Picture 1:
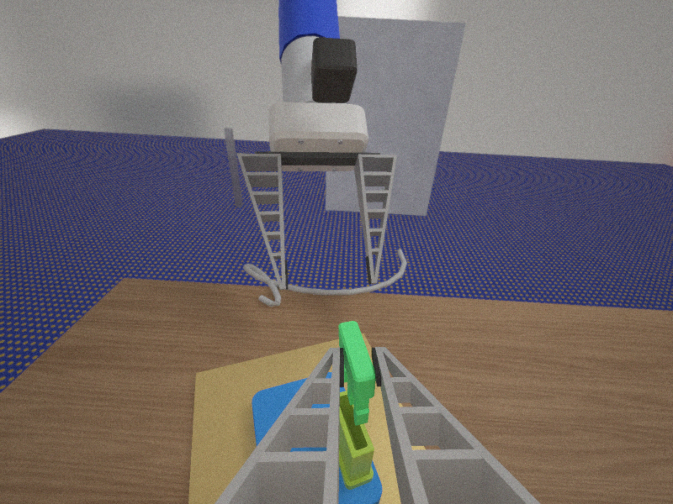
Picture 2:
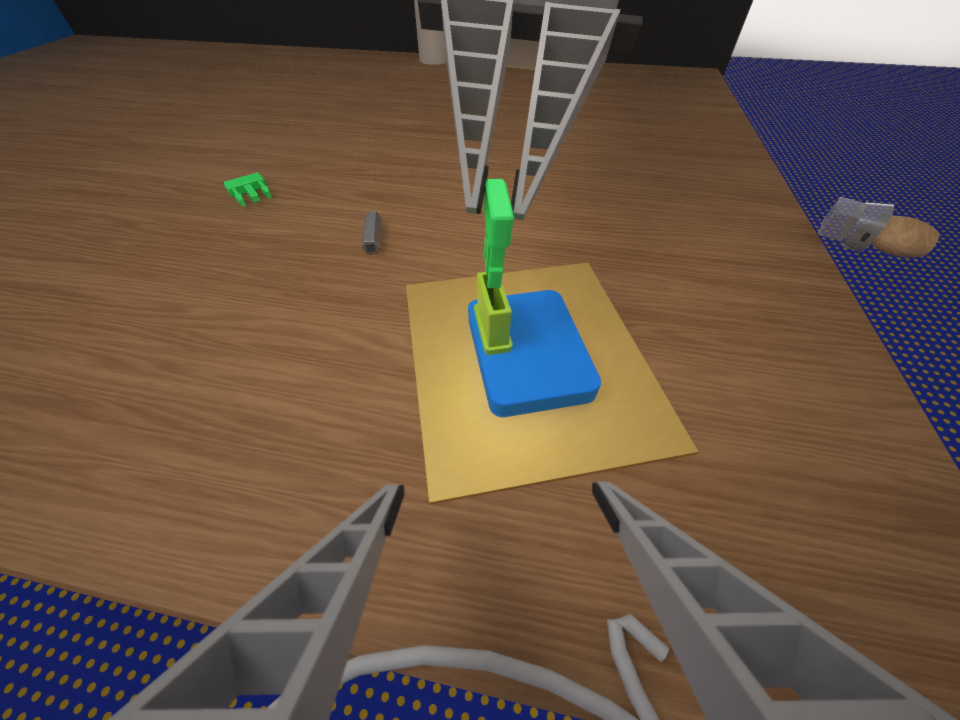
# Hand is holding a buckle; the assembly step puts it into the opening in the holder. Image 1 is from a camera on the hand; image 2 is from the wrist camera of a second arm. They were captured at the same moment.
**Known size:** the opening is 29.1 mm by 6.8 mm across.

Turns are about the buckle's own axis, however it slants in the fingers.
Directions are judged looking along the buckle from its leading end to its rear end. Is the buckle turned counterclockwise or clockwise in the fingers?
clockwise

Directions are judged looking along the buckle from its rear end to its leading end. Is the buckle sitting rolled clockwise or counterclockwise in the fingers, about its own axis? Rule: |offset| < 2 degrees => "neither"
counterclockwise
